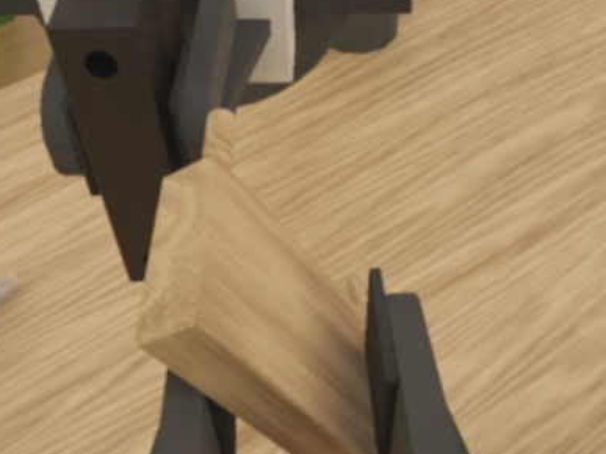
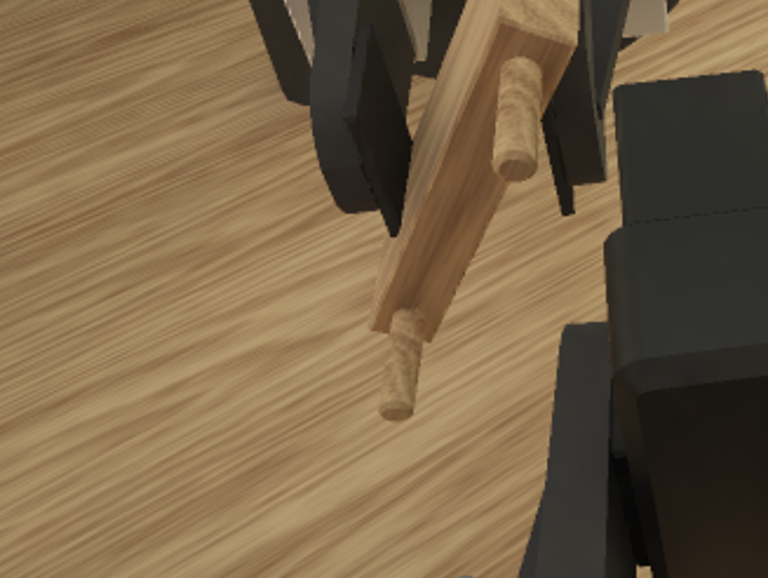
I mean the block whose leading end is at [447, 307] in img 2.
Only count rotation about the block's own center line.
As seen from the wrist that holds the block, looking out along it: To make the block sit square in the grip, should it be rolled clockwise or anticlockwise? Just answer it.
clockwise
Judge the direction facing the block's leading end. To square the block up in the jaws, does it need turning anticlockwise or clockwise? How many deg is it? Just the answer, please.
29.3° anticlockwise
